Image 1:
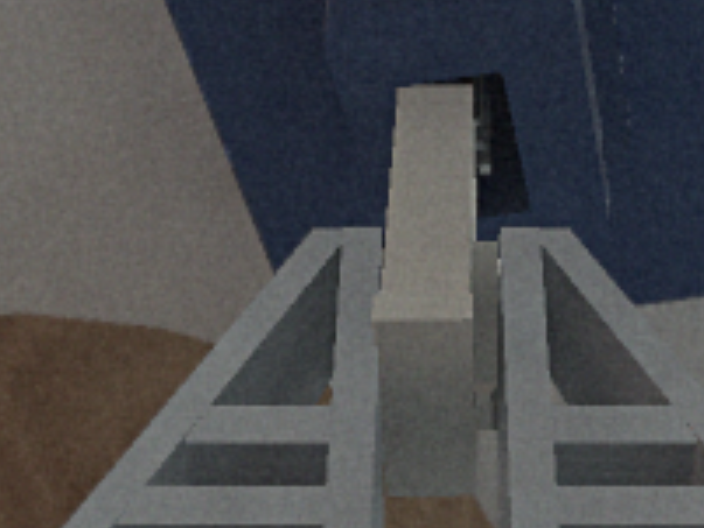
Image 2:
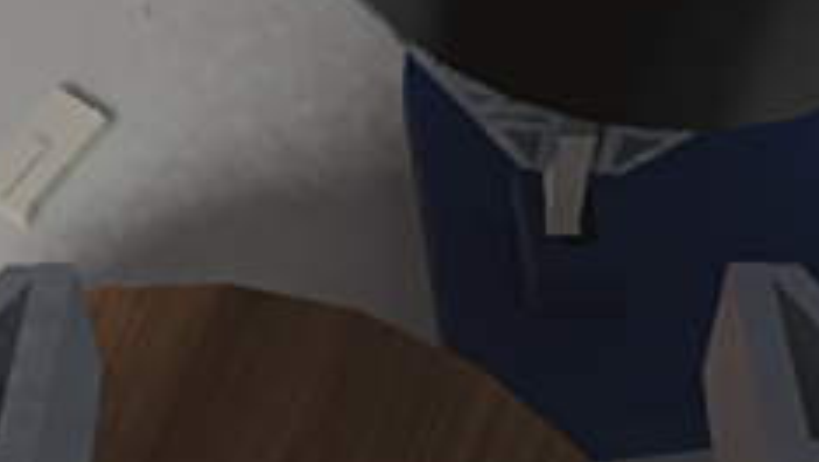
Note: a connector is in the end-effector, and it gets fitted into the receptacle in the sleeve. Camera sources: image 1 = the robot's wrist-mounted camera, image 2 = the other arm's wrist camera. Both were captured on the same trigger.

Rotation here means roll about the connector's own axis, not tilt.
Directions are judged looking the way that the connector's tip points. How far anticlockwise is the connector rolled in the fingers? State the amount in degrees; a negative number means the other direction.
2
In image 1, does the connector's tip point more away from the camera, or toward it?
away
